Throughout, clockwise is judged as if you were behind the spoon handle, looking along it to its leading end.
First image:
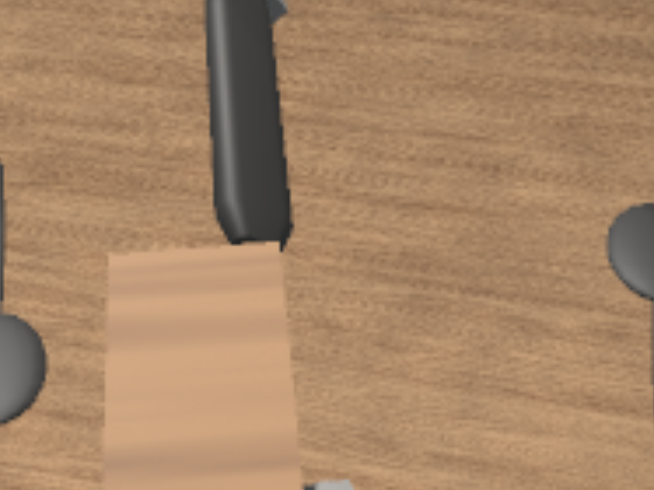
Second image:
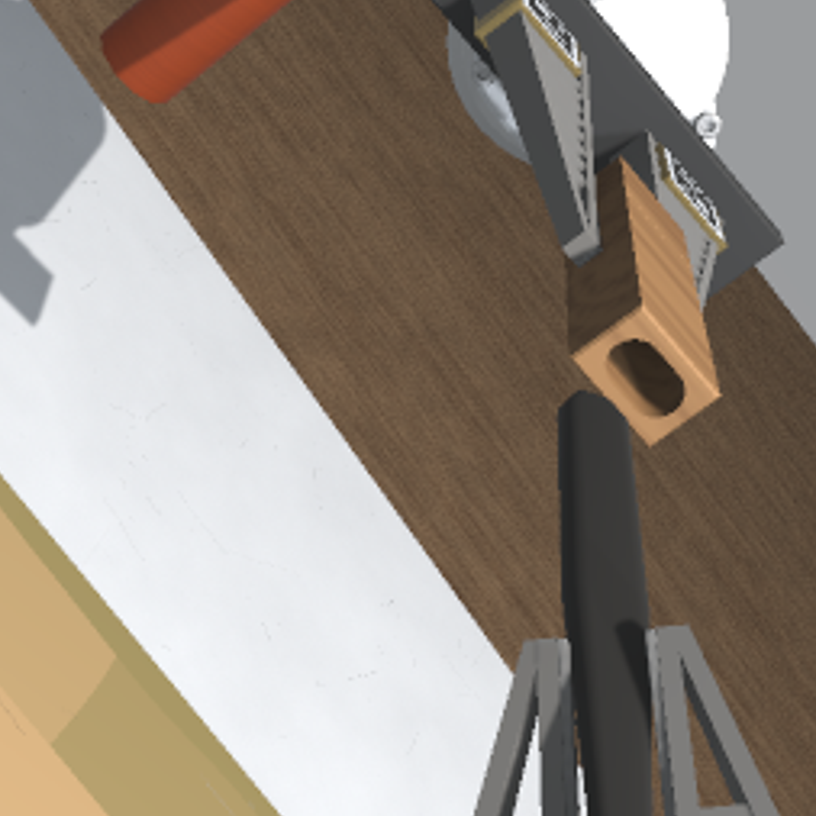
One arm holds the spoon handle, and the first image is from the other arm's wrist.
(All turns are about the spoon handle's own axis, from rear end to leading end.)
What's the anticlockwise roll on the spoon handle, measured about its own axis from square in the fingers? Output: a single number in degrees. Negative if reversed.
-26
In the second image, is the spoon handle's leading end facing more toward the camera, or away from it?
Away
